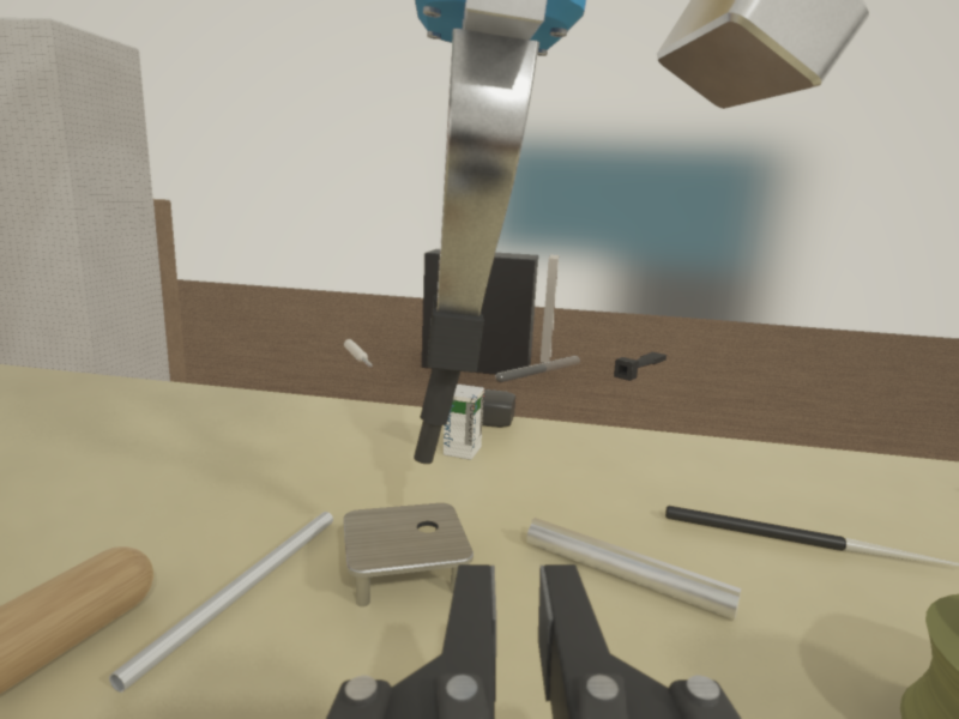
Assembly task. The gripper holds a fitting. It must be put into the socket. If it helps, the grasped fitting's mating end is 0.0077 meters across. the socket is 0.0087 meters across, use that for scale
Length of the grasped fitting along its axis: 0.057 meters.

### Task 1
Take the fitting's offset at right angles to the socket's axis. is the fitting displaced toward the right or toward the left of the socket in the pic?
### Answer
toward the left
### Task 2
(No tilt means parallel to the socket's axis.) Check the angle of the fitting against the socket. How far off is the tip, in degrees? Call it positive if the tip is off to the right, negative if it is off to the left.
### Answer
-12.2°
